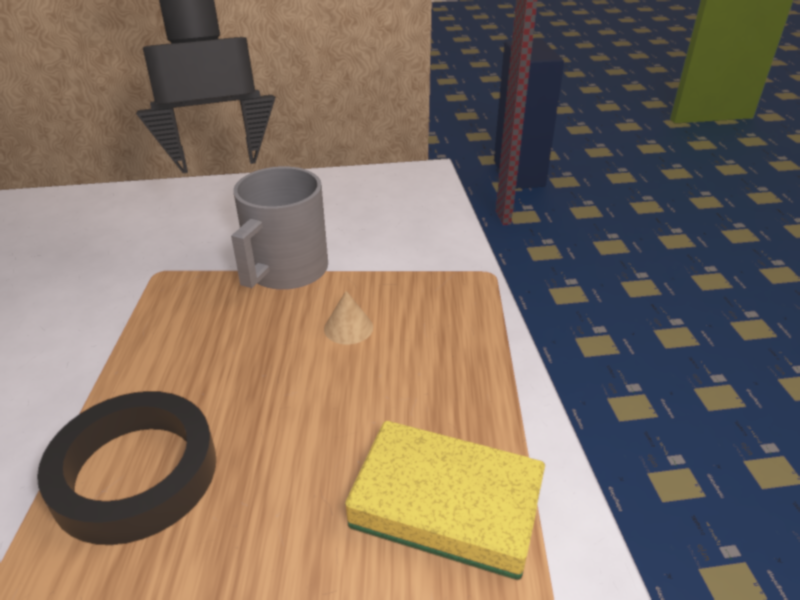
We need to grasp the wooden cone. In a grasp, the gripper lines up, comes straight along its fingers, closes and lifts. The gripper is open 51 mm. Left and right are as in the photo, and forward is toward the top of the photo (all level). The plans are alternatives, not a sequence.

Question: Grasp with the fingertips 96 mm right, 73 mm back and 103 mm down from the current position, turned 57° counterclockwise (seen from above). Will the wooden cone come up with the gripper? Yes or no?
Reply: No

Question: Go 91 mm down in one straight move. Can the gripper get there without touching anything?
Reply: No

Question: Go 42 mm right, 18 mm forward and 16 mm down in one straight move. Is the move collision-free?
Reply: Yes
